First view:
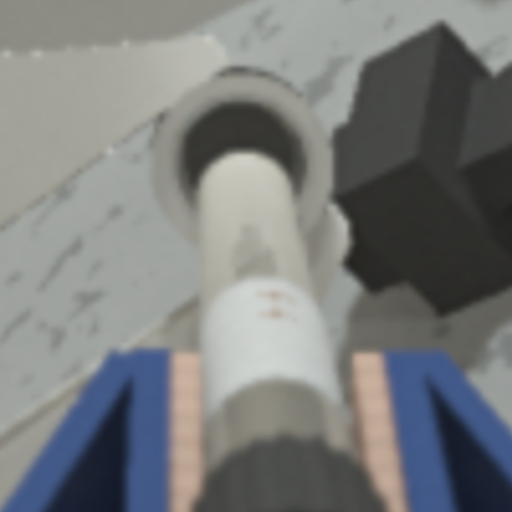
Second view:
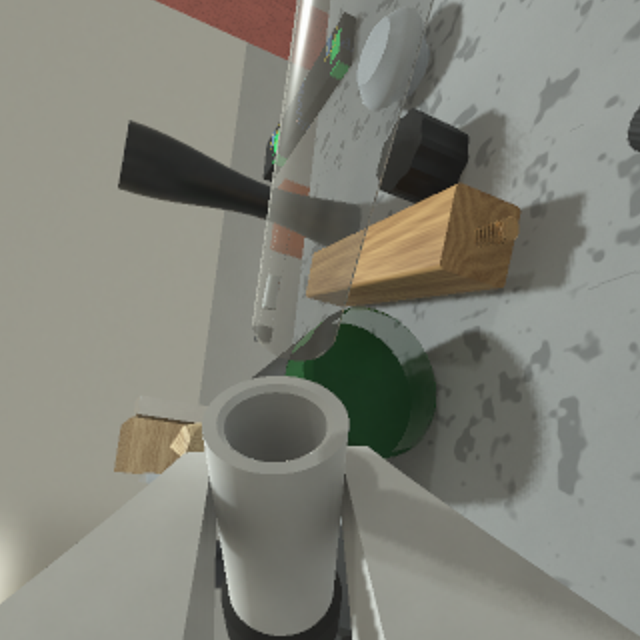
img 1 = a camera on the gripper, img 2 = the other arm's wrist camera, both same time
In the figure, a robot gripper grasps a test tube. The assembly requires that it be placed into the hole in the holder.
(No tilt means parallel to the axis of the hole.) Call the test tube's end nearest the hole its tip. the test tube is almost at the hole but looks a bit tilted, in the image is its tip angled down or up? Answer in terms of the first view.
its tip is angled up.

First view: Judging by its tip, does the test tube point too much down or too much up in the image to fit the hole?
up

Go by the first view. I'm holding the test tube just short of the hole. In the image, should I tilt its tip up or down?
Down

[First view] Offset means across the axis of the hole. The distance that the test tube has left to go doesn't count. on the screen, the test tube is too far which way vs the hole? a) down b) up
a

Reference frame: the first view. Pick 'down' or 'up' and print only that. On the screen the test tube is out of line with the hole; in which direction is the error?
down

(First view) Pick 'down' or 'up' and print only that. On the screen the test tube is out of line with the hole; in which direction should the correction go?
up
